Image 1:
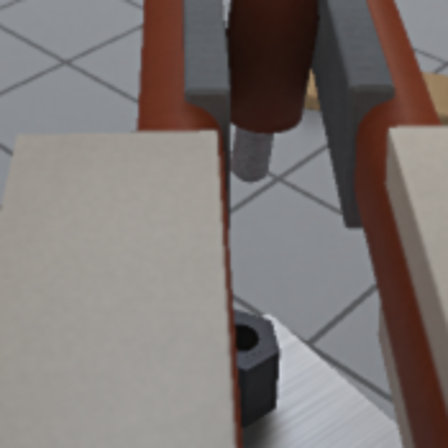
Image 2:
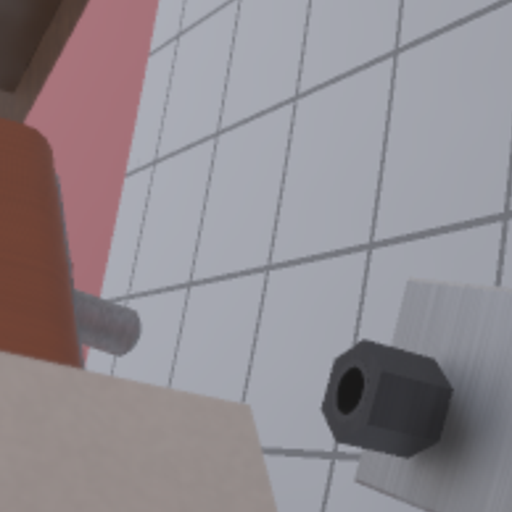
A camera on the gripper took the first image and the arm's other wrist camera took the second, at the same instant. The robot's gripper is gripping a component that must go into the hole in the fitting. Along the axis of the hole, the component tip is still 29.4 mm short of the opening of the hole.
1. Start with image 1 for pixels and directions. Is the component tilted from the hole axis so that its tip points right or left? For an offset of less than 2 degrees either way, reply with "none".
left
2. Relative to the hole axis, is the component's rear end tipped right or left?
right
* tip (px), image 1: x=248, y=174
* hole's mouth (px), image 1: x=239, y=338
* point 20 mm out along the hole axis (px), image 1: x=245, y=228
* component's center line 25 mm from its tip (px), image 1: x=273, y=19
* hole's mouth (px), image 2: x=350, y=390
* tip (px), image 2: x=132, y=335
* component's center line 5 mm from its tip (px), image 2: x=93, y=321
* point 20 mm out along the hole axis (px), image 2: x=206, y=354
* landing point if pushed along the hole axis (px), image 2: x=350, y=391
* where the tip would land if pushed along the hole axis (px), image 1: x=239, y=338
